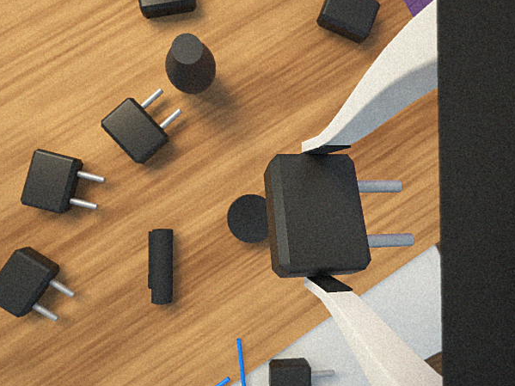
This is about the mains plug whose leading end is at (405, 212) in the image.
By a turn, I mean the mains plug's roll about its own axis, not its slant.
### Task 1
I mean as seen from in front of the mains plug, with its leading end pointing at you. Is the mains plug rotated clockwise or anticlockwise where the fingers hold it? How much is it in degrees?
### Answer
20 deg clockwise
